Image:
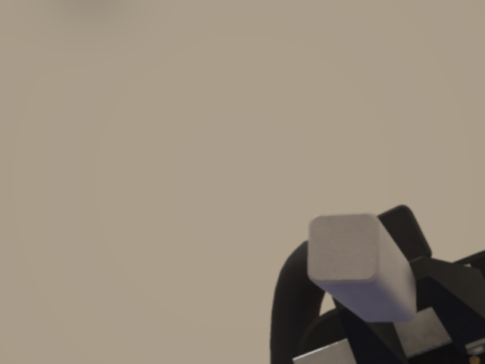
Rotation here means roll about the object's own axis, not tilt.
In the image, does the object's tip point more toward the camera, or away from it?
toward
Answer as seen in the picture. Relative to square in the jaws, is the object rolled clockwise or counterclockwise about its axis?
clockwise
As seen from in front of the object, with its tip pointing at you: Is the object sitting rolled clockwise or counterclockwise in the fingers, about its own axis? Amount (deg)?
clockwise, 21°
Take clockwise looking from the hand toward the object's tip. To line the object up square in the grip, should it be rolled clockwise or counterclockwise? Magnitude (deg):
clockwise, 21°
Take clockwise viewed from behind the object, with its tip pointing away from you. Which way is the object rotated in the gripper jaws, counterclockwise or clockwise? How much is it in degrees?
counterclockwise, 21°
